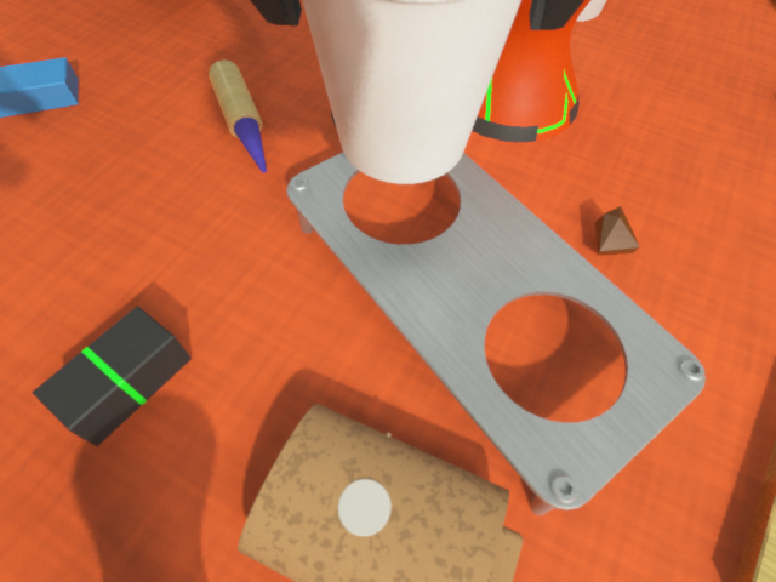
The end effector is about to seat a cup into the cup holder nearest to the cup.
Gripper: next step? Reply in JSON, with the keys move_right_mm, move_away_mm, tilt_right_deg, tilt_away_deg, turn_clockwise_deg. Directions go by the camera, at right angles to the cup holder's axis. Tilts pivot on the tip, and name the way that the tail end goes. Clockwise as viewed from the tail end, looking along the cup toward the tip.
{"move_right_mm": 0.7, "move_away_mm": -0.5, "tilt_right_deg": 0, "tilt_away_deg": 0, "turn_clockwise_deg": 0}
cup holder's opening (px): (402, 197)
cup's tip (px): (402, 138)
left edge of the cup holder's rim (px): (343, 194)
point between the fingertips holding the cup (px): (413, 21)
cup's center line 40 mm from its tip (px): (409, 2)
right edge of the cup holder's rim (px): (461, 200)
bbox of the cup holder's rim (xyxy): [342, 155, 460, 244]
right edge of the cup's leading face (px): (464, 141)
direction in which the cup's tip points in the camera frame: [-0.03, 0.54, 0.84]
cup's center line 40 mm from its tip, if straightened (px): (409, 2)
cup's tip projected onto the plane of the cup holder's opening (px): (400, 196)
